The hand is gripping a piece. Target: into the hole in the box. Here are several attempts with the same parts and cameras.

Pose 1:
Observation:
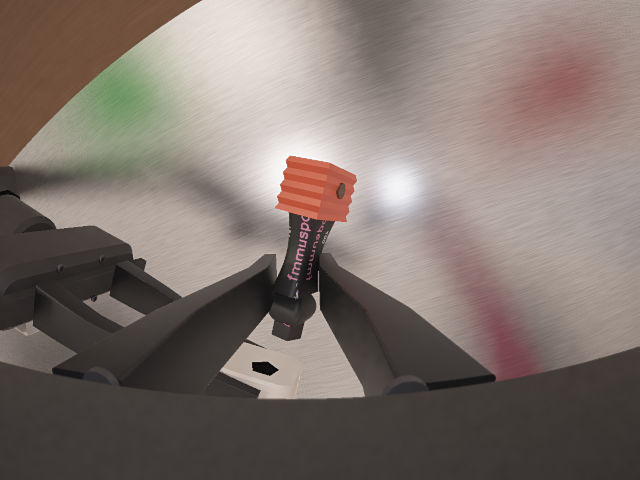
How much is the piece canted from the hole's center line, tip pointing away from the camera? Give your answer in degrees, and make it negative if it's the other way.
0
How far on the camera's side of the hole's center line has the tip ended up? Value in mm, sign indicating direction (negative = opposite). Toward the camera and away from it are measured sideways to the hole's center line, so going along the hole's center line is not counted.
1
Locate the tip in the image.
(285, 334)
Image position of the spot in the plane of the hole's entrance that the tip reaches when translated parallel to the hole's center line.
(277, 371)
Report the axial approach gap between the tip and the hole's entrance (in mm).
18

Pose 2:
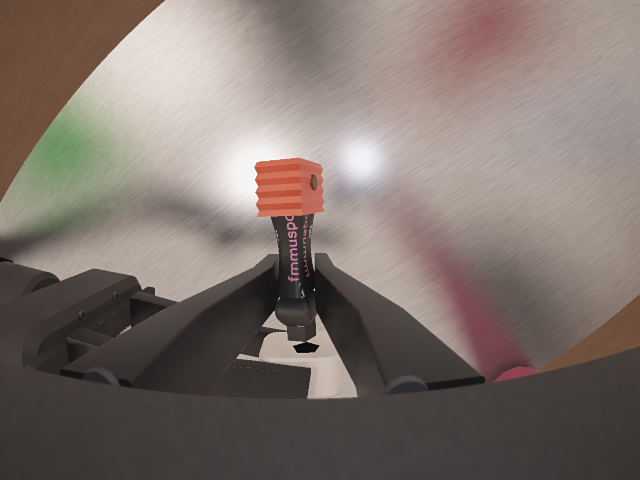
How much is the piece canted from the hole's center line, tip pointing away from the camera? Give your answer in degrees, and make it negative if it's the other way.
-1
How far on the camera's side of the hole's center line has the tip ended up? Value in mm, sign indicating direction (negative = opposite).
12
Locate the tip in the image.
(300, 336)
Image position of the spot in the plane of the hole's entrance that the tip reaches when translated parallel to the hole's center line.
(301, 359)
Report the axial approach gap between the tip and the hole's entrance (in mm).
11

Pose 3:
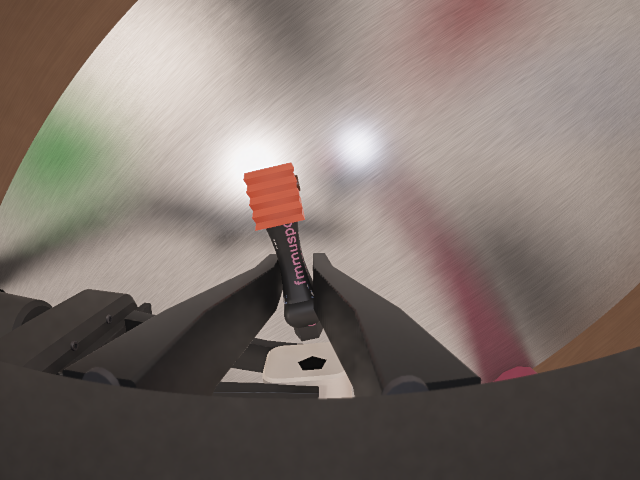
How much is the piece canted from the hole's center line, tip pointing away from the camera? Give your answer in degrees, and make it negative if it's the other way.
3
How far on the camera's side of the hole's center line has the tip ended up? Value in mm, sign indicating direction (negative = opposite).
-4
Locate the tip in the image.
(309, 334)
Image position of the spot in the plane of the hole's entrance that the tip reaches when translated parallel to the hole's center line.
(312, 358)
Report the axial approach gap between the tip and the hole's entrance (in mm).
12
